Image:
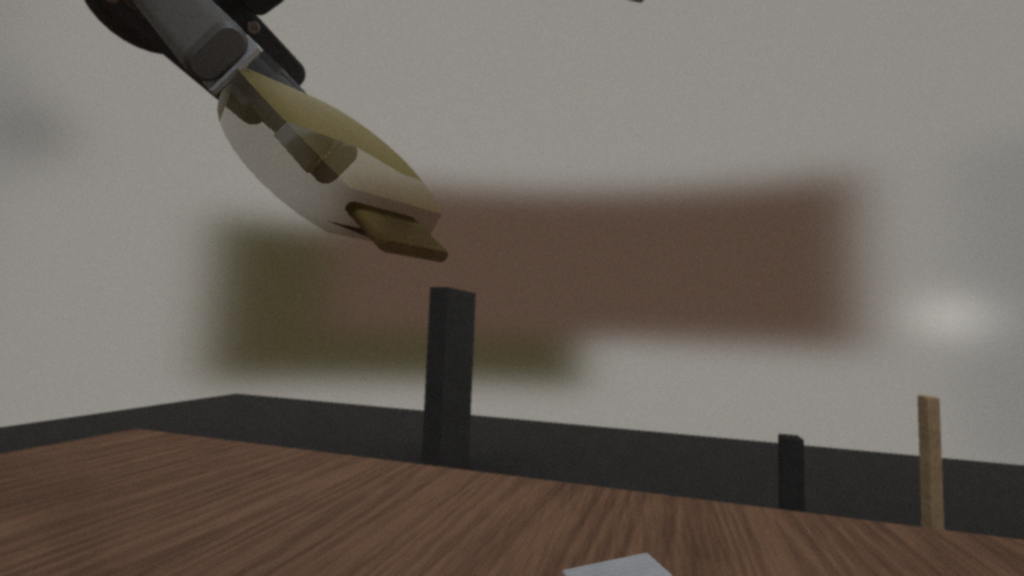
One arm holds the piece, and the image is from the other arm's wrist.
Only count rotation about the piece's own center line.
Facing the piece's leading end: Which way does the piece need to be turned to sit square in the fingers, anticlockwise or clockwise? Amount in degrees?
Clockwise, 22 degrees
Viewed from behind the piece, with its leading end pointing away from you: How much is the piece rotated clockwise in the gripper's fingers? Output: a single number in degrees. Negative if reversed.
+22
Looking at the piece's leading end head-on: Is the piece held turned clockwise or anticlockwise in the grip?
Anticlockwise
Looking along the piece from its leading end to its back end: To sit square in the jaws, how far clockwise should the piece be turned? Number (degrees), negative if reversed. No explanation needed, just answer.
+22
